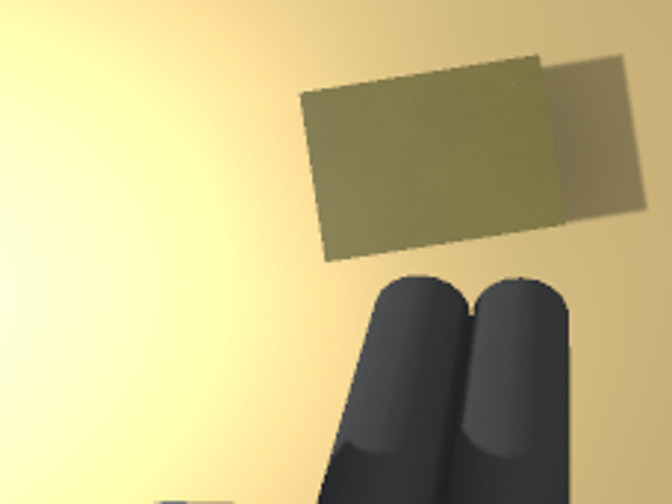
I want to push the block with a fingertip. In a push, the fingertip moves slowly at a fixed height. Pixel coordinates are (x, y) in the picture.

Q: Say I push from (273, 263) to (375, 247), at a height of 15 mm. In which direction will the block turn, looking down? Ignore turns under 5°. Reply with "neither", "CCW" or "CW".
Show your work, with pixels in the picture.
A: In the picture, it goes mostly right.
The center of mass is at (438, 160).
The push's line passes below the center of mass.
Pushing right, below the center of mass, turns it counterclockwise.
Answer: CCW
